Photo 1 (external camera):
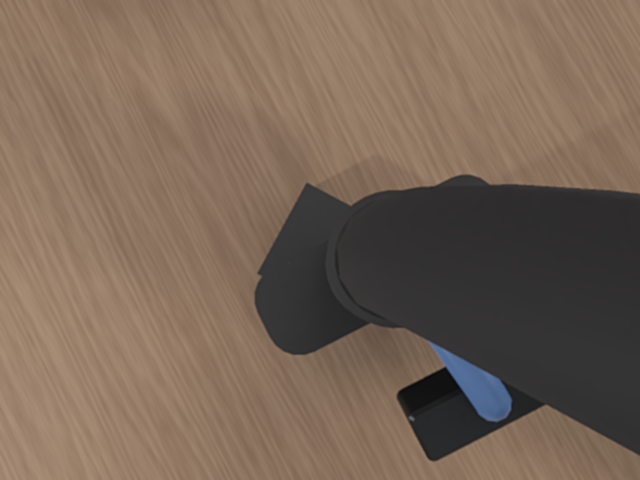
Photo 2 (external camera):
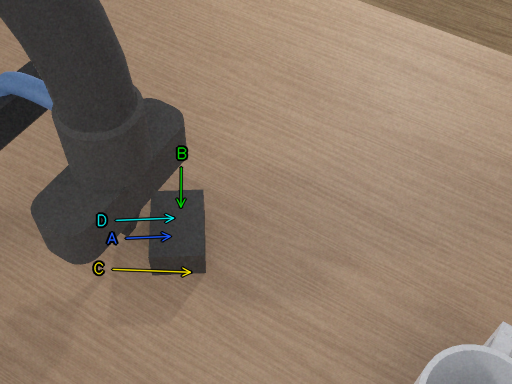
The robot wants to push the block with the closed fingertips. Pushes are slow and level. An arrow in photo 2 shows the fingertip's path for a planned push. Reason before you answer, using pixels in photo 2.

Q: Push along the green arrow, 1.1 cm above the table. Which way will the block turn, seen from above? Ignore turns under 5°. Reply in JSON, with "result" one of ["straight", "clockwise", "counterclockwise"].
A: Center of mass: [178, 231]
Path: [181, 167] to [180, 206]
Looking along the push, its line passes 0.2 cm left of the center of mass.
That leaves almost no lever to turn it.
Answer: {"result": "straight"}
